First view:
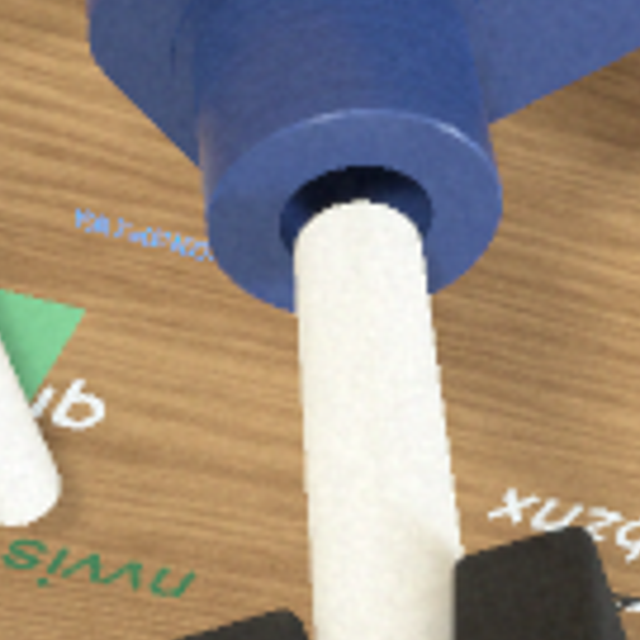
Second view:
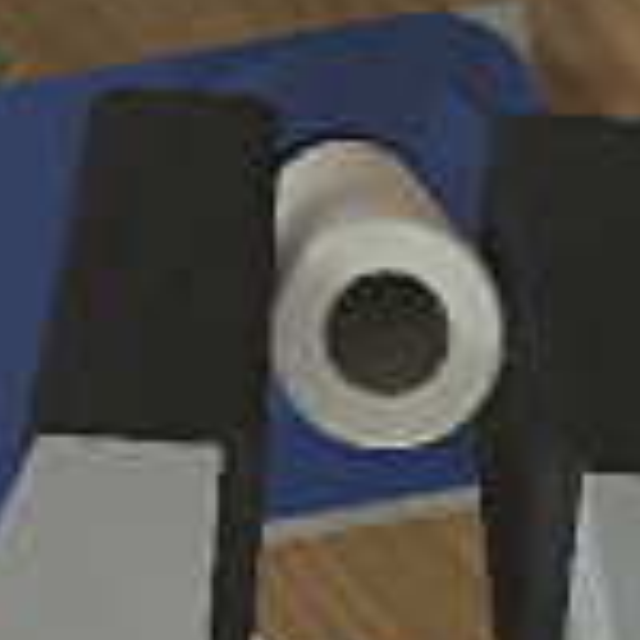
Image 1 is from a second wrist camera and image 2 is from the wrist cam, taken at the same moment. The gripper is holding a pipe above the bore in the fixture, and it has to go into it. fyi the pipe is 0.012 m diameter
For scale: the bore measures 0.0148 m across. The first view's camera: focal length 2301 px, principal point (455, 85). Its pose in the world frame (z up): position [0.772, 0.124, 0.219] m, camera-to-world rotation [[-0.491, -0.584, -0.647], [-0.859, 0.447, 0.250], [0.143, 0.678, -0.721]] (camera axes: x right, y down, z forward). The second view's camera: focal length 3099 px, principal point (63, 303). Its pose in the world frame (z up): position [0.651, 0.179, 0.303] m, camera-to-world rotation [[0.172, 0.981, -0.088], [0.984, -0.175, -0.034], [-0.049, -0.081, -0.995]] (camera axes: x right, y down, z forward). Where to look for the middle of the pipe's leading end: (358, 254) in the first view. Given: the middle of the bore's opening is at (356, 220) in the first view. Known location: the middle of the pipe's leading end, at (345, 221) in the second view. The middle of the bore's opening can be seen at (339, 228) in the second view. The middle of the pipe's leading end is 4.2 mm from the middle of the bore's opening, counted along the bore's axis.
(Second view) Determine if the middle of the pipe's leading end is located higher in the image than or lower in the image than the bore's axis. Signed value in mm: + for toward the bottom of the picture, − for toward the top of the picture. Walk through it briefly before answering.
Tip at (345, 221), bore at (339, 228)
Gap along the axis ≈ 4.2 mm
Pushed straight in, it lands at (343, 227)
Its miss has a component of 0.8 px toward the top of the picture
Scale that way ≈ 13.08 px/mm
Offset = 0.8 / 13.08 = 0.1 mm
Final answer: -0.1
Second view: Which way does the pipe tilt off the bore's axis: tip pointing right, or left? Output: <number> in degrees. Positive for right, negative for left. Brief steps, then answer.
Tip at (345, 221)
50 mm back along its center line: (370, 287)
If it were straight, that would be at (381, 129)
The difference has a component of 11.6 px left
At about 17.11 px/mm, that's 11.6 / 17.11 = 0.7 mm
Its tail end leans asin(0.7 / 50) = 1° that way, so its tip points right
Final answer: 1
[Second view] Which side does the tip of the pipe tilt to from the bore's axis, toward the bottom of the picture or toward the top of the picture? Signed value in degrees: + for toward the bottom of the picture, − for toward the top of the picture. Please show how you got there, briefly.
Tip at (345, 221)
50 mm back along its center line: (370, 287)
If it were straight, that would be at (381, 129)
The difference has a component of 156.3 px toward the bottom of the picture
At about 16.95 px/mm, that's 156.3 / 16.95 = 9.2 mm
Its tail end leans asin(9.2 / 50) = 11° that way, so its tip points toward the top of the picture
Final answer: -11
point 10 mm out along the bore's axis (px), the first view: (368, 298)
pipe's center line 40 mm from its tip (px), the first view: (386, 558)
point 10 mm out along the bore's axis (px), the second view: (344, 213)
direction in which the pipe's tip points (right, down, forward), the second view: [0.06, -0.10, 0.99]
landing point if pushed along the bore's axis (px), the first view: (353, 222)
